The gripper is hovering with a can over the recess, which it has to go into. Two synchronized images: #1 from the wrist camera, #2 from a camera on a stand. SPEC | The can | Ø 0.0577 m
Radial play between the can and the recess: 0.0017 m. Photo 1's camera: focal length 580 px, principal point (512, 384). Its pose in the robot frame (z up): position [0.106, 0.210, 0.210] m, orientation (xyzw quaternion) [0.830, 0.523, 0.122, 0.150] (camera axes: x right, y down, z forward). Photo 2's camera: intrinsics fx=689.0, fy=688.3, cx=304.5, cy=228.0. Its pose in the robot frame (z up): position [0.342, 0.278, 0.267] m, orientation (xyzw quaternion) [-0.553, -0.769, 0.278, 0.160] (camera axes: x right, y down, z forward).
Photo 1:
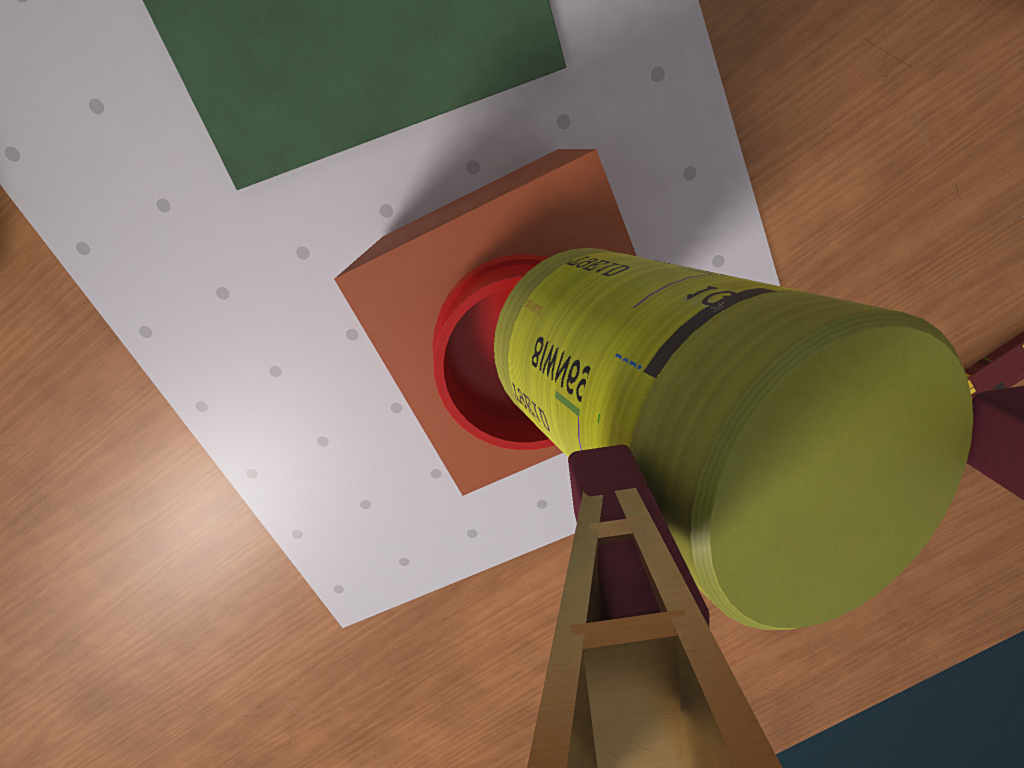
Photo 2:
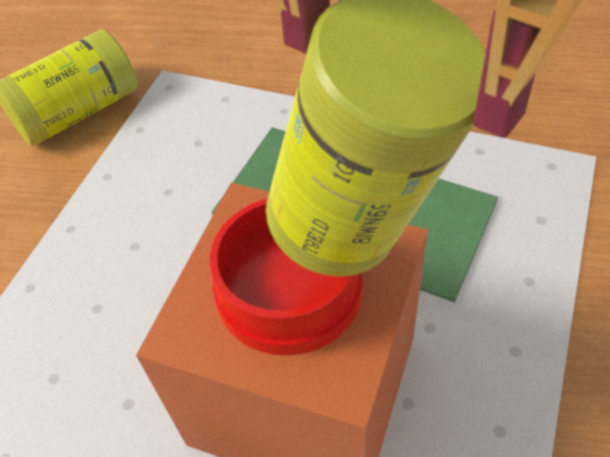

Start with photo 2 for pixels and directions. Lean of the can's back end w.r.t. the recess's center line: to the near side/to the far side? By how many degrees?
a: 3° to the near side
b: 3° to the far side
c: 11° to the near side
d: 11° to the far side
c
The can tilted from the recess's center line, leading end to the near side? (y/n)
no
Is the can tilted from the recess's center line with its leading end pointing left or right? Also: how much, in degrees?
left, 13°
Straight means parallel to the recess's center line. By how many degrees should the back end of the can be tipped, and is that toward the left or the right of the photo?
13°, toward the left.
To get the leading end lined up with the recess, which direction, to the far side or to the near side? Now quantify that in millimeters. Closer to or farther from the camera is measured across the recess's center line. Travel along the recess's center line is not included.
near side, 0.7 mm
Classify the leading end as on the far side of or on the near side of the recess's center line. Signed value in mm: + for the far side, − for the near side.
0.7
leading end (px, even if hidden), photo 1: (577, 339)
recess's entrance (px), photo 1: (527, 368)
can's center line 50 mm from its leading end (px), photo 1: (666, 387)
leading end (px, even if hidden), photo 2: (332, 216)
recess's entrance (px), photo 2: (283, 252)
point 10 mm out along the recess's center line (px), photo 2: (281, 239)
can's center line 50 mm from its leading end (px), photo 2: (361, 152)
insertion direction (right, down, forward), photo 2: [0.06, 0.61, 0.79]
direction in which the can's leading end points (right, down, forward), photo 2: [-0.18, 0.46, 0.87]
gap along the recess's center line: 21.7 mm
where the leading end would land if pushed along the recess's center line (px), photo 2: (333, 246)
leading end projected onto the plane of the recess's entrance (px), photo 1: (568, 320)
